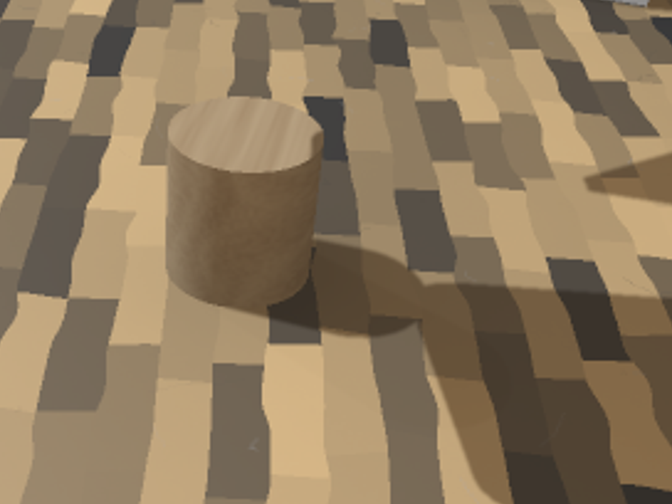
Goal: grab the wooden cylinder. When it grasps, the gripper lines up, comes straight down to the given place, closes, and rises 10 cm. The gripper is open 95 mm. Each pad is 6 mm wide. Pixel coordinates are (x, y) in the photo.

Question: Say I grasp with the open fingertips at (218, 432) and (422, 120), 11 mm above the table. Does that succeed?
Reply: No
